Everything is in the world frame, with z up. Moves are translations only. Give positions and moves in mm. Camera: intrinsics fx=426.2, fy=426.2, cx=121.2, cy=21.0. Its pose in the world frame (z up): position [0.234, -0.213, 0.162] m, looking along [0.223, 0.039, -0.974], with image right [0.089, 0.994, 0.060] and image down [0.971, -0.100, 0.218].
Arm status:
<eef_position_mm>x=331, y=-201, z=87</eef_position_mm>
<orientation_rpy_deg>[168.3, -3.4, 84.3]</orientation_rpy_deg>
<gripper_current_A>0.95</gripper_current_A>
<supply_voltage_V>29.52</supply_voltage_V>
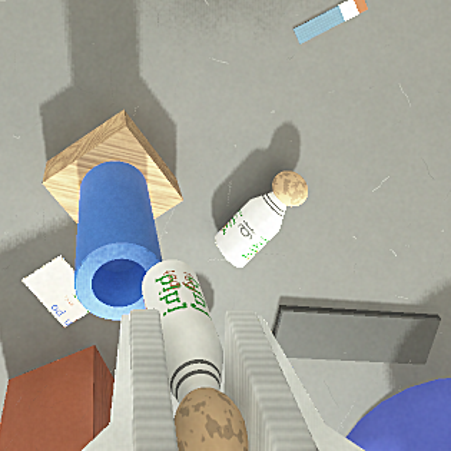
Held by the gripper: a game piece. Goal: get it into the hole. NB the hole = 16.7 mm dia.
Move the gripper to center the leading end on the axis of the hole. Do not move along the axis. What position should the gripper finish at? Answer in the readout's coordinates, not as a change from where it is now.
x=334, y=-215, z=87
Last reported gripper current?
0.95 A
